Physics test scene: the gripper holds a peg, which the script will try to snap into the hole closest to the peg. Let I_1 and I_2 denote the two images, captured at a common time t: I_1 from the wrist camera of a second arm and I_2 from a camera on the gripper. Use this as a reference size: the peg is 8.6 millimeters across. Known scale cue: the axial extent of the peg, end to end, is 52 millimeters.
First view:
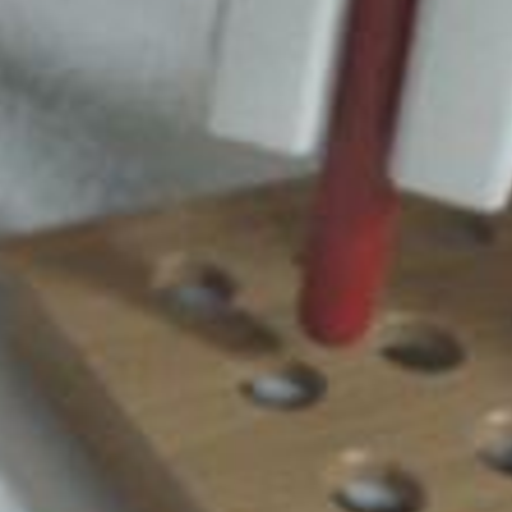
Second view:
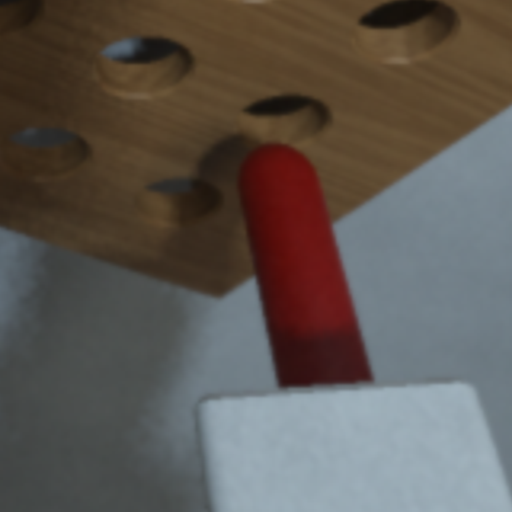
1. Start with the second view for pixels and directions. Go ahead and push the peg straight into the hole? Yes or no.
No. Shift the peg 2.1 mm right and 4.7 mm away from the camera. Then slide it straight in.
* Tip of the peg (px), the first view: [328, 341]
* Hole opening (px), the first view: [278, 378]
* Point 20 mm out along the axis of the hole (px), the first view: [305, 235]
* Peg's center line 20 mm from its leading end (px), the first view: [355, 194]
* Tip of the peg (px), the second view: [269, 148]
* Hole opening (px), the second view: [282, 124]
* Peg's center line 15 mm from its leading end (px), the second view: [305, 299]
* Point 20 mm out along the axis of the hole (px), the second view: [331, 314]
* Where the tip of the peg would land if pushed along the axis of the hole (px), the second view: [259, 103]
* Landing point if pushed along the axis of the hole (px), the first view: [321, 378]

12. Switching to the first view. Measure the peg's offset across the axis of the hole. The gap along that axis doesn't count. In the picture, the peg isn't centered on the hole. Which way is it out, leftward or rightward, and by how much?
Rightward, 4.8 mm

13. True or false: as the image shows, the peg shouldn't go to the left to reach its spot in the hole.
False
